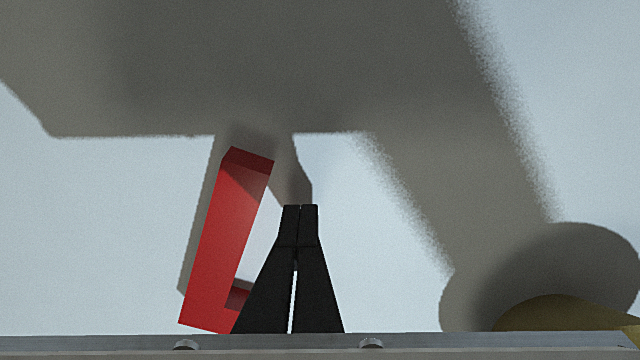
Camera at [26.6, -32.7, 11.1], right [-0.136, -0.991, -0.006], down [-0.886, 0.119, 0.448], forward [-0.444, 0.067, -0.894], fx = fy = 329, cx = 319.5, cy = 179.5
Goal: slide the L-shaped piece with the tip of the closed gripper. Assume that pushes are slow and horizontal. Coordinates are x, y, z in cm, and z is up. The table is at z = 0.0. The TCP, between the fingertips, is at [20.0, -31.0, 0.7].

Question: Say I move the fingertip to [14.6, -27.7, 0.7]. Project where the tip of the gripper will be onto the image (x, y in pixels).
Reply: [247, 323]

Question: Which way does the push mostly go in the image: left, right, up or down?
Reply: down

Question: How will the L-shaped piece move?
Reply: It slides, and turns clockwise by about 15° (seen from above).
